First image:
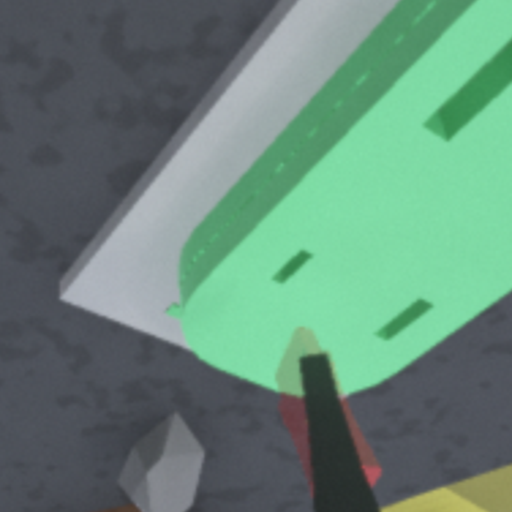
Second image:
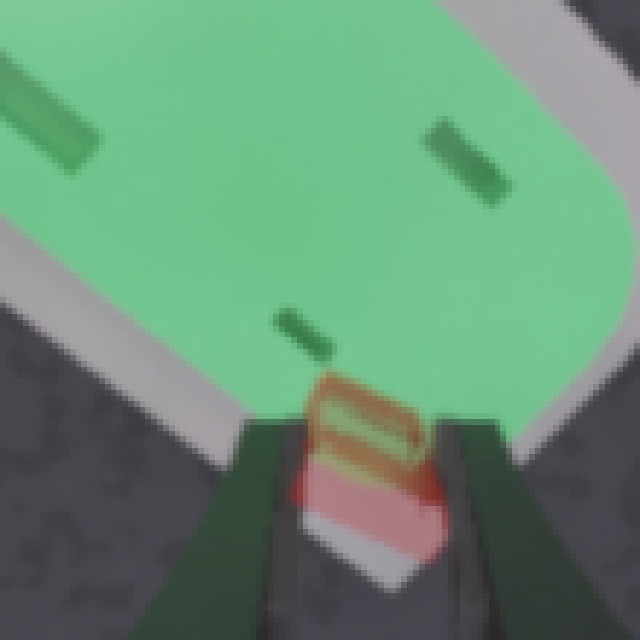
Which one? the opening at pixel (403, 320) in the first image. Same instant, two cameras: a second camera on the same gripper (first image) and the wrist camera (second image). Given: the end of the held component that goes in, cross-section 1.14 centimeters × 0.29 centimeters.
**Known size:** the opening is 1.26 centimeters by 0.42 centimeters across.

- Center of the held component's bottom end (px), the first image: [292, 351]
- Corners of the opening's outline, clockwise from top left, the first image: [372, 334], [420, 297], [435, 305], [387, 341]
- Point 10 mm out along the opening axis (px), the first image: [412, 361]
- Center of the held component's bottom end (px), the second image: [367, 399]
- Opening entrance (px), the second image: [467, 164]
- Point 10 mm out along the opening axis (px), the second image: [492, 186]
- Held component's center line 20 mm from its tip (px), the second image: [370, 456]
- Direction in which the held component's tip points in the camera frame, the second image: [0.00, -0.23, 0.97]
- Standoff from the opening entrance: 15.4 mm
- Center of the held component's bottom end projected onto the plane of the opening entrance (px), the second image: [341, 347]
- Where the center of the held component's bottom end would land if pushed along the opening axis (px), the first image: [283, 285]
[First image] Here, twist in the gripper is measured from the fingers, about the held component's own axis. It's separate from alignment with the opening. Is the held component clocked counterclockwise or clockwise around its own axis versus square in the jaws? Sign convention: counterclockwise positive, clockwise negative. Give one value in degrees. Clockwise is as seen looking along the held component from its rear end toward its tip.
-26.2
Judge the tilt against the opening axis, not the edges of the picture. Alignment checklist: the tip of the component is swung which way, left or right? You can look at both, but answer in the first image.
left
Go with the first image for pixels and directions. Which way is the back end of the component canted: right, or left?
It's canted right.
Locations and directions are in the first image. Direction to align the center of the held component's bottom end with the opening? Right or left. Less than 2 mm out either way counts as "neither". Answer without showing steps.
Right
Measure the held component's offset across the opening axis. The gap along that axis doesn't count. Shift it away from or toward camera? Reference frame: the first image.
Away
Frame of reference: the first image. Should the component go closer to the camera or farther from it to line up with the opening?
Farther
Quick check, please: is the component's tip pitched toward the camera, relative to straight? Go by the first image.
No
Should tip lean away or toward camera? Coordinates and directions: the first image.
toward
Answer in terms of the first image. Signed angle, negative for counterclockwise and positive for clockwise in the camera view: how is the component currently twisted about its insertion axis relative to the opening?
-16.8°
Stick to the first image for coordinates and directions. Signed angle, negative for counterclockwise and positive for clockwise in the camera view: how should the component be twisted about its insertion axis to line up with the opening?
16.8°
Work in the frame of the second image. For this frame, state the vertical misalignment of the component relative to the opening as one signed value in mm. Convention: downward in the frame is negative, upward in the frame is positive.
-22.3 mm
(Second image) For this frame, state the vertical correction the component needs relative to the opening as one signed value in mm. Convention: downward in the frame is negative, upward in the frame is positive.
+22.3 mm
